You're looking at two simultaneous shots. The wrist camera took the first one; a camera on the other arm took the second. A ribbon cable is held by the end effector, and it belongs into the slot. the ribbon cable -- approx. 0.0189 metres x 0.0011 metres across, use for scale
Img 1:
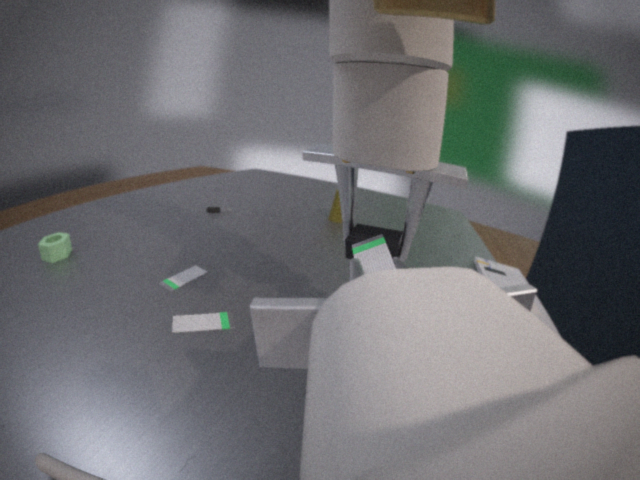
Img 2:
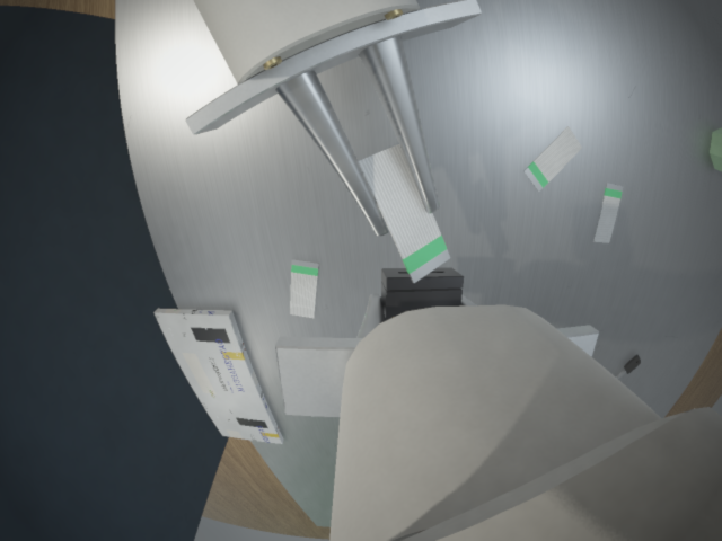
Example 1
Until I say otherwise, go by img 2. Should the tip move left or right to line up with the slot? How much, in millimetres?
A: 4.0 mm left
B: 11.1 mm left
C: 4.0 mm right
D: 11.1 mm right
A
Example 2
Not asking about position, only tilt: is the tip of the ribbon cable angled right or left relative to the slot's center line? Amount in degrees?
Right, 24°
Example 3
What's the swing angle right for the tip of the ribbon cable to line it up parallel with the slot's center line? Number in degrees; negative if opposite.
-24
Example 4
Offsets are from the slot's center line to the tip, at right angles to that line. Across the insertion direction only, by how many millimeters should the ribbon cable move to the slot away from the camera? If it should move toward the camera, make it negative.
+11.4 mm
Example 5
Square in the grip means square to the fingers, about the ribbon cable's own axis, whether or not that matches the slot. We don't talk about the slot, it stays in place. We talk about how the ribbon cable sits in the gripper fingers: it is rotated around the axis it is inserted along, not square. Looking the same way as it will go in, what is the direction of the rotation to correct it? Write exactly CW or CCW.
CW
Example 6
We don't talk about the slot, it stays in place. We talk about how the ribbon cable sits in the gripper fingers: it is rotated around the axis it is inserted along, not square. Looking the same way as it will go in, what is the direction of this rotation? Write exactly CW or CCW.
CCW
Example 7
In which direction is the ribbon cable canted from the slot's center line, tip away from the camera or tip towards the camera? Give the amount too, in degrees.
Away, 9°
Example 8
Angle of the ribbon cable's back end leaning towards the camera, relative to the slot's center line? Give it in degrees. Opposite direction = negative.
+9
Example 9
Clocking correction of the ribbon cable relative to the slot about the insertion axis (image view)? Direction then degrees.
CW 20 deg
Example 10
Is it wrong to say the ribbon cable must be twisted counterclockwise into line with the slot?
Yes
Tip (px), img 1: (367, 240)
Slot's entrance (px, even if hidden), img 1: (369, 254)
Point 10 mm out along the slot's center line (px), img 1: (364, 263)
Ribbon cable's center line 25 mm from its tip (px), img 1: (374, 264)
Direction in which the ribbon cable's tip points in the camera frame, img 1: [0.01, -0.49, 0.87]
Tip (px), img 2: (432, 270)
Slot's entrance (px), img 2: (422, 272)
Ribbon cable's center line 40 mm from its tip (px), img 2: (389, 171)
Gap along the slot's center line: 4.1 mm
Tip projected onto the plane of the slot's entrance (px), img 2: (431, 280)
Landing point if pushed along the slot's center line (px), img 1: (369, 236)
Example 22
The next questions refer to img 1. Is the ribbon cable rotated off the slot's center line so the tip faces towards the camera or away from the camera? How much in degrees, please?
Away, 12°
